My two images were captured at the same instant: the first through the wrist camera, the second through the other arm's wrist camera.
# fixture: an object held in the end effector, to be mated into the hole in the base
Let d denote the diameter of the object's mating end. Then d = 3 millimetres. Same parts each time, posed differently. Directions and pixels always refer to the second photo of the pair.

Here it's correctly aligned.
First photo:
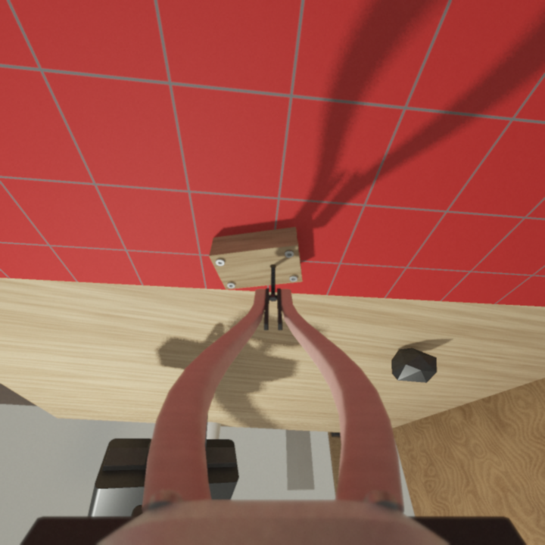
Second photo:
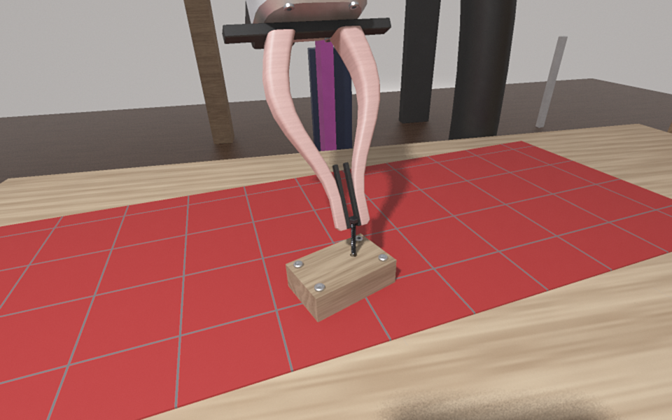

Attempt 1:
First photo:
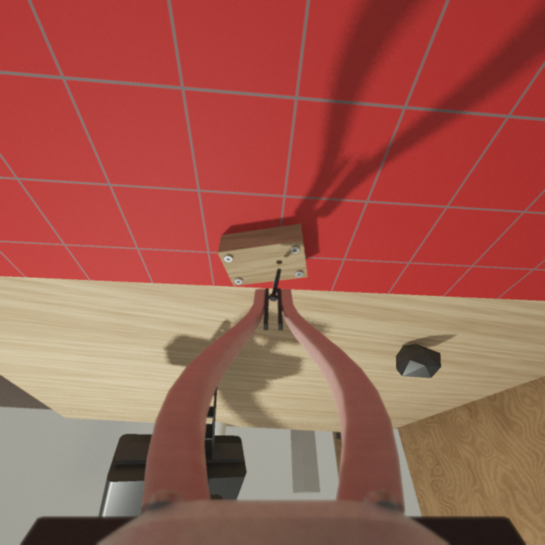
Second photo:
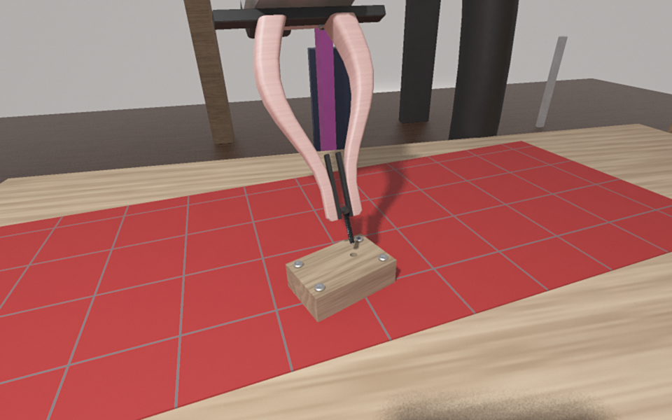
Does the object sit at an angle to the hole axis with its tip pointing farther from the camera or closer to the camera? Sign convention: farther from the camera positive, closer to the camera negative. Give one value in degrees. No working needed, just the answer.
2
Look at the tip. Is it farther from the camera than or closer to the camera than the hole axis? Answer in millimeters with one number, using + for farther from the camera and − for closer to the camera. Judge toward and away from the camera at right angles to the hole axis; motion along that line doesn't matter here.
1.3
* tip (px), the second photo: (352, 242)
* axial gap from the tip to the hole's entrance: 8.0 mm
